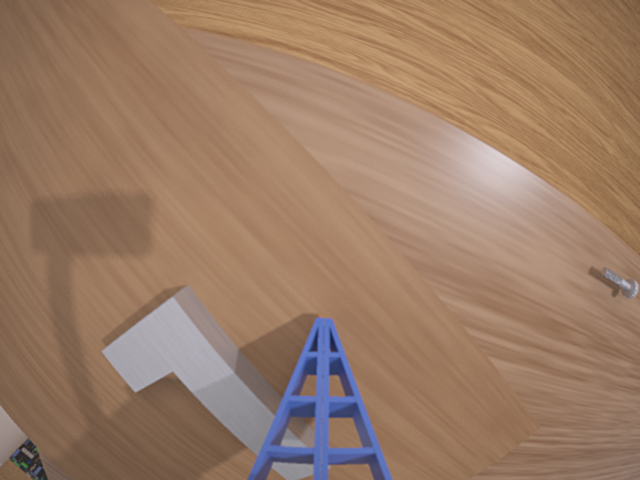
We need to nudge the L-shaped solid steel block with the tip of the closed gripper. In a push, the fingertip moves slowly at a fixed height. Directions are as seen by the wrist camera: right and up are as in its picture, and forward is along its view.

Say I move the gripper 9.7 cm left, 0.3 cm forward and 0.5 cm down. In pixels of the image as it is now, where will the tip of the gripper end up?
(129, 326)

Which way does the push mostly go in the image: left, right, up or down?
left

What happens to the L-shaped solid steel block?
It slides, and turns counterclockwise by about 35° (seen from above).

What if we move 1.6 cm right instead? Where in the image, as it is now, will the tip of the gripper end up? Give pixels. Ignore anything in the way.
(361, 328)
